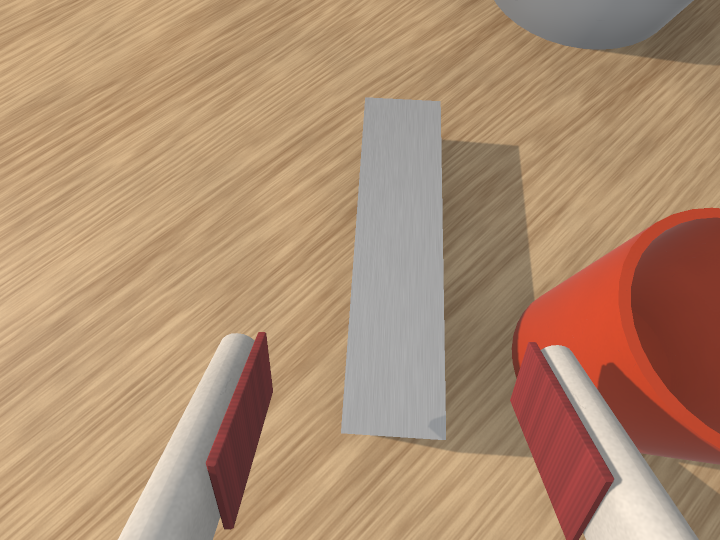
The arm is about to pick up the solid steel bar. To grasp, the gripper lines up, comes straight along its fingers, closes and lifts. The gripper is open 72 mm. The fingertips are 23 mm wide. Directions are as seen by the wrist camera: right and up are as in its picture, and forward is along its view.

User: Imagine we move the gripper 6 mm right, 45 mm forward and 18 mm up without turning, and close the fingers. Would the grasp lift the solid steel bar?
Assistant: No.

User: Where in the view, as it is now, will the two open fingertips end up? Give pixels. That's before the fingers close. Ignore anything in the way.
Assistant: (309, 293) and (486, 299)

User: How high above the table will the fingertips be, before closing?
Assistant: 36 mm

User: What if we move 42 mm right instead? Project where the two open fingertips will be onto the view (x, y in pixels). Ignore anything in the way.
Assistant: (412, 363) and (661, 372)

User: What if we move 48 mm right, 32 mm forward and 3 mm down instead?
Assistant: (417, 348) and (610, 355)
